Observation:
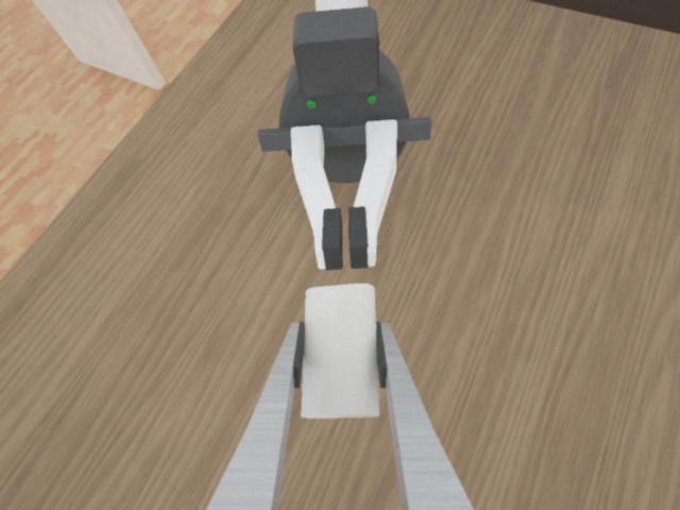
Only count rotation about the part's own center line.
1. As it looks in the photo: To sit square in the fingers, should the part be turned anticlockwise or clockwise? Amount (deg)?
Clockwise, 13.4°

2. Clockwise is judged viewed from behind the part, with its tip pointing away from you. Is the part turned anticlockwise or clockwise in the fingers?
Anticlockwise

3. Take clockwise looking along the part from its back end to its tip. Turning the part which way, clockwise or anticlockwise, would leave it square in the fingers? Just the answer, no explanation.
Clockwise

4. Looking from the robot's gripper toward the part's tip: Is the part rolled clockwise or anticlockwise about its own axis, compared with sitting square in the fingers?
Anticlockwise
